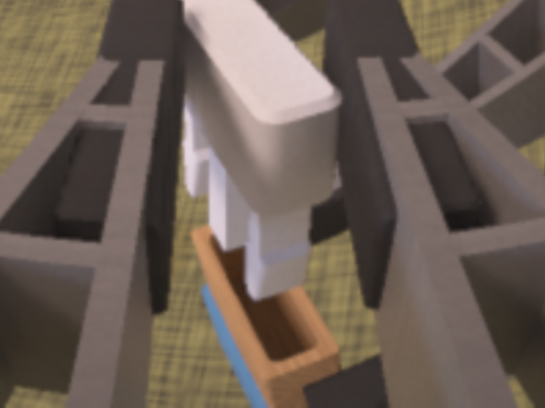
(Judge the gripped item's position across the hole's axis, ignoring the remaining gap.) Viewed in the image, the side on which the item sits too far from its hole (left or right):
Left
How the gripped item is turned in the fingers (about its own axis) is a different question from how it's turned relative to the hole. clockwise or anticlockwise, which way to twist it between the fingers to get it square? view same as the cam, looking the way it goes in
clockwise
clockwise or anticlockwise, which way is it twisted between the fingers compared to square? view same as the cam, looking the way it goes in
anticlockwise
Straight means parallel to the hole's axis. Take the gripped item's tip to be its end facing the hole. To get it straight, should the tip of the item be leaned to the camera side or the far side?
Lean it 7° to the far side.
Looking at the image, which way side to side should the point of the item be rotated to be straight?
Right
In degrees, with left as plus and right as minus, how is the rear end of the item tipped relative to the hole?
-9°
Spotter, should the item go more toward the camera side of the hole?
No
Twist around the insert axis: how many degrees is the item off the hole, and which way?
3°, counterclockwise
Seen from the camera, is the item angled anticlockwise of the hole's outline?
Yes
